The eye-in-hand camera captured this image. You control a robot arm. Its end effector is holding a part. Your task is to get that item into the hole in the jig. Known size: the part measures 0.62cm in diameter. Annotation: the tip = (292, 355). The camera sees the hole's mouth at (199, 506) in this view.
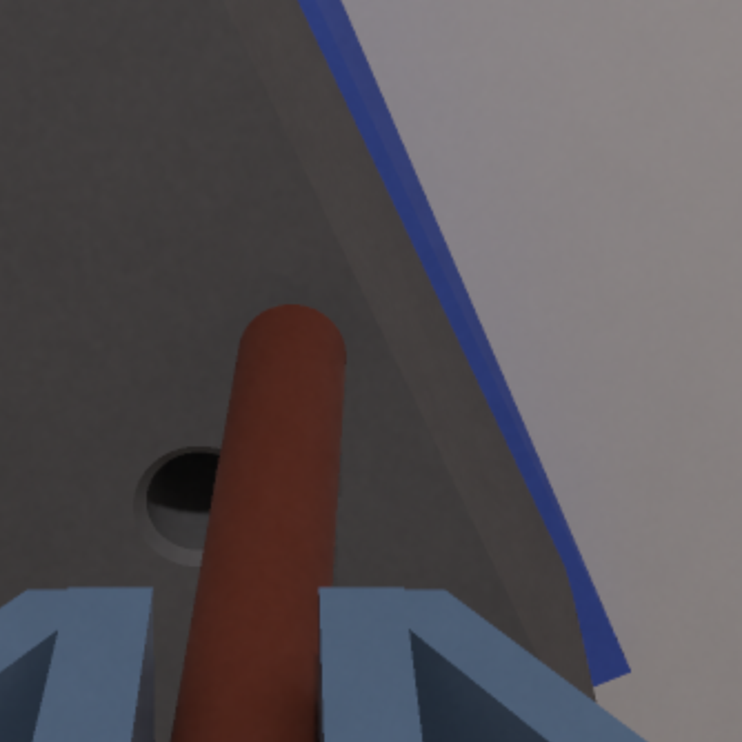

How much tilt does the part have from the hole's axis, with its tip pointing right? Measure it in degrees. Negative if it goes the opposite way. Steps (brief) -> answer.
Tip at (292, 355)
30 mm back along its center line: (264, 595)
If it were straight, that would be at (293, 616)
The difference has a component of 29.9 px left
At about 21.95 px/mm, that's 29.9 / 21.95 = 1.4 mm
Its tail end leans asin(1.4 / 30) = 3° that way, so its tip points right
So: 3
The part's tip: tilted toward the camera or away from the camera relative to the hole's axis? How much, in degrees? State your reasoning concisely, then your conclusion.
Tip at (292, 355)
30 mm back along its center line: (264, 595)
If it were straight, that would be at (293, 616)
The difference has a component of 19.8 px toward the camera
At about 19.83 px/mm, that's 19.8 / 19.83 = 1.0 mm
Its tail end leans asin(1.0 / 30) = 2° that way, so its tip points away from the camera
So: 2 deg away
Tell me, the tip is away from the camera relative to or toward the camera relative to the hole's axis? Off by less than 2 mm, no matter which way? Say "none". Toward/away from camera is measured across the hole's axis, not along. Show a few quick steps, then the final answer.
Tip at (292, 355), hole at (199, 506)
Gap along the axis ≈ 2.4 mm
Pushed straight in, it lands at (292, 338)
Its miss has a component of 171.2 px toward the camera
Scale that way ≈ 15.83 px/mm
Offset = 171.2 / 15.83 = 10.8 mm
So: toward
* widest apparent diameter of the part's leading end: 108 px
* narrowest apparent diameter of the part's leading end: 101 px
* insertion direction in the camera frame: [0.00, -0.26, 0.96]
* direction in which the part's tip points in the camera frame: [0.04, -0.23, 0.97]
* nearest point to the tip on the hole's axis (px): (198, 526)
